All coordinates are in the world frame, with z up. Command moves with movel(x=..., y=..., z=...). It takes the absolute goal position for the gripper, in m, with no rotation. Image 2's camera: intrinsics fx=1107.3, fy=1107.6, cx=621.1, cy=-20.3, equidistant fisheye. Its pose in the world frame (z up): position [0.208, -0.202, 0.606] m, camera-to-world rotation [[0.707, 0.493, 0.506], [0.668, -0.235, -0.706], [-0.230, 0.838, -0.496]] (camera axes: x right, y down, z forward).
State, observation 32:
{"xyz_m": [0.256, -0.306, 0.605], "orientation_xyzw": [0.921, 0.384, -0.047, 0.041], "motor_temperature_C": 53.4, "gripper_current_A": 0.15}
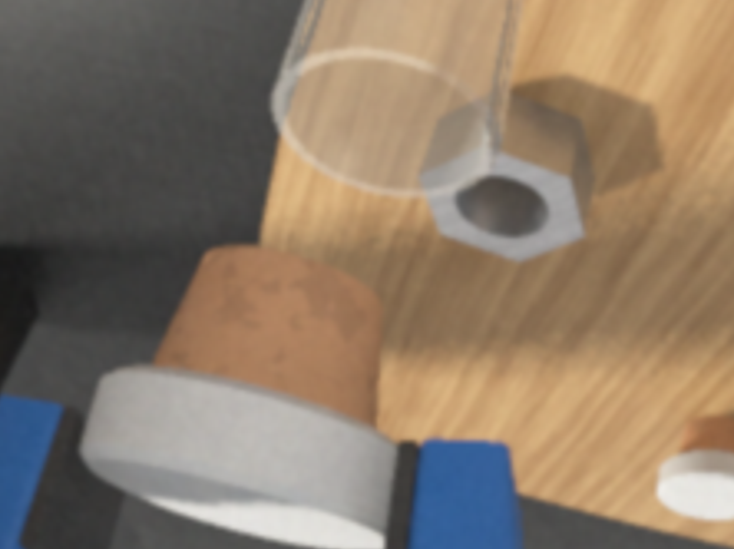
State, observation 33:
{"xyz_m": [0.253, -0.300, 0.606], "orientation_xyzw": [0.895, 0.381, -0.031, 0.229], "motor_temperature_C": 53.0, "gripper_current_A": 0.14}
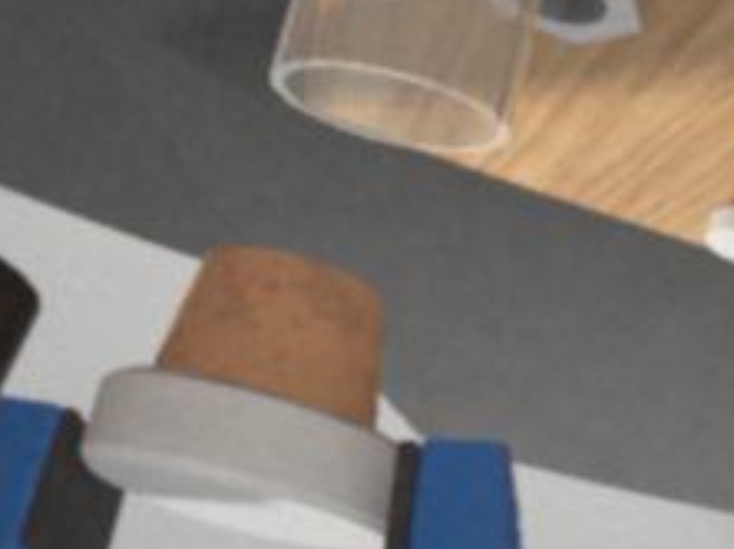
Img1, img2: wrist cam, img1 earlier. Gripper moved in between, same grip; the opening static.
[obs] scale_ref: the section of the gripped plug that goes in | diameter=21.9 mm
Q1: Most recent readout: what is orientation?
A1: [0.895, 0.381, -0.031, 0.229]
